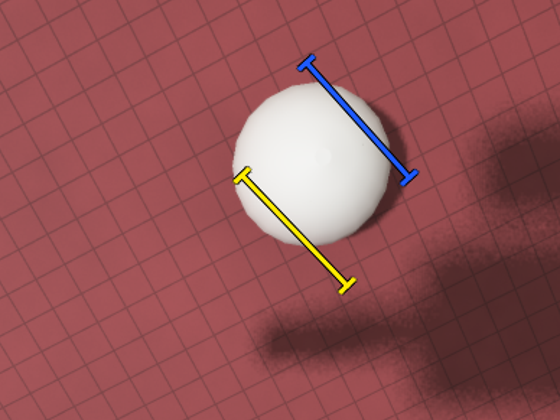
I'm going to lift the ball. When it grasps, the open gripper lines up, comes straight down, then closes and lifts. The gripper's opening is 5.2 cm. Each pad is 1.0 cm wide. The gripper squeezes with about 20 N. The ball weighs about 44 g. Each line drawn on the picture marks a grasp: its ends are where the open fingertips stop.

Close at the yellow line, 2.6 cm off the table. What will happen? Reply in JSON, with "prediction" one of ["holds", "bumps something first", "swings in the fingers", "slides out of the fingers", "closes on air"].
{"prediction": "bumps something first"}
